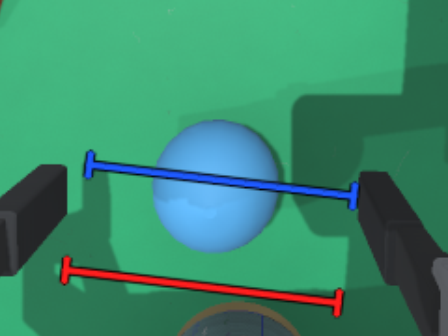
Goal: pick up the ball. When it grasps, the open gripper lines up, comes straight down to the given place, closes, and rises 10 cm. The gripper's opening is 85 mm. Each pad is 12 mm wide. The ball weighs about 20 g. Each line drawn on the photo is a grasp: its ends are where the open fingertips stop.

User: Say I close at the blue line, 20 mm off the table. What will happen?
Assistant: It's held firmly, and lifts cleanly.
